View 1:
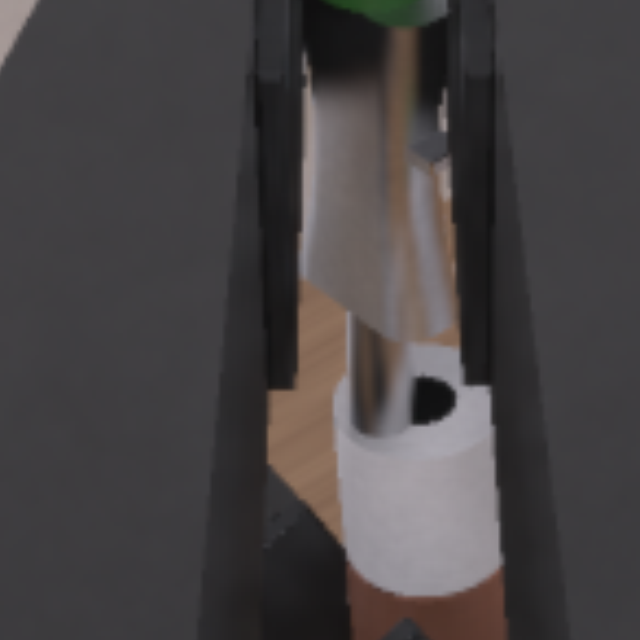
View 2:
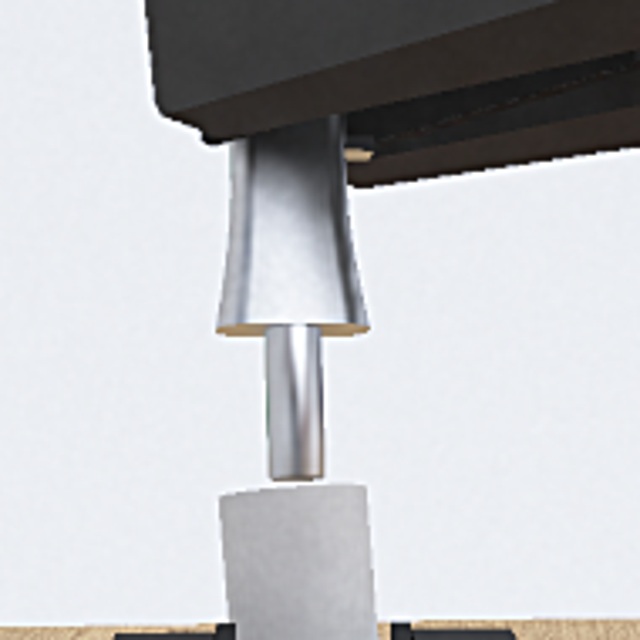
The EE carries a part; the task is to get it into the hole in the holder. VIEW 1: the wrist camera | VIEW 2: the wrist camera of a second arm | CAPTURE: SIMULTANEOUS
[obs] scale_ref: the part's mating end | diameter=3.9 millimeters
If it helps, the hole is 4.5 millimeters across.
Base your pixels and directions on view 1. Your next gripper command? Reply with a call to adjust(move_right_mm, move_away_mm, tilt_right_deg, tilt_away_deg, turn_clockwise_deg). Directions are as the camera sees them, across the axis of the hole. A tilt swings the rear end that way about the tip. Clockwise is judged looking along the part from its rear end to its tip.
adjust(2.3, 1.9, -2, 2, 0)
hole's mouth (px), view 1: [419, 400]
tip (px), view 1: [381, 416]
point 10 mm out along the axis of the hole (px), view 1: [411, 267]
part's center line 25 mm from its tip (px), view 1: [374, 69]
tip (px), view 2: [296, 479]
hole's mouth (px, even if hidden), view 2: [292, 492]
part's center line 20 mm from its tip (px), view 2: [288, 178]
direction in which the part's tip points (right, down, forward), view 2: [0.03, 1.00, 0.07]
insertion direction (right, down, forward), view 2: [0.08, 0.99, 0.09]
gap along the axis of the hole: 0.6 mm
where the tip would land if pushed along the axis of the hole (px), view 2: [297, 488]
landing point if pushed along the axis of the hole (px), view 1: [382, 424]
